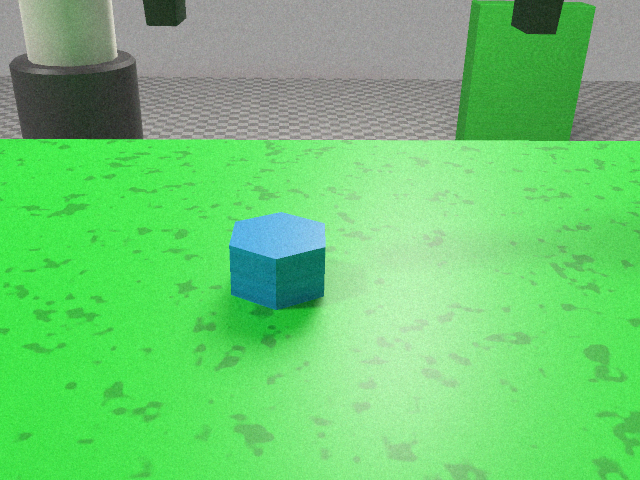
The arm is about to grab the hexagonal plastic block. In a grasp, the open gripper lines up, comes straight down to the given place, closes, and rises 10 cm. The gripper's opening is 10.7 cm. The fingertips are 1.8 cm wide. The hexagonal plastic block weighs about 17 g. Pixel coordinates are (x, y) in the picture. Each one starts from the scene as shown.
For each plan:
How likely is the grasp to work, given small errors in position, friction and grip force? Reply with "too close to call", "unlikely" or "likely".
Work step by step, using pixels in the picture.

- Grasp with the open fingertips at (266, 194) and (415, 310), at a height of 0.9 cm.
Way in: clear.
The fingers overlap it by 1.0 cm from their tips.
They meet a corner or a slope.
That's too steep for friction to hold.
Answer: unlikely

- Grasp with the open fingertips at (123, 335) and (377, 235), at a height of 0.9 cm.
Way in: clear.
The fingers overlap it by 1.0 cm from their tips.
Width at the pads: 3.4 cm
Once gripped, the pads press on it about 5° from head-on.
Weight: about 17 g
Center of mass: (278, 258), 0.8 cm horizontally from the middle of where it's gripped
The pads can hold that.
Answer: likely

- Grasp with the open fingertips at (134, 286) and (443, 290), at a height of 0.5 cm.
Way in: clear.
The fingers overlap it by 1.5 cm from their tips.
Width at the pads: 3.2 cm
Once gripped, the pads press on it head-on.
Weight: about 17 g
Center of mass: (278, 258), 1.1 cm horizontally from the middle of where it's gripped
The pads can hold that.
Answer: likely
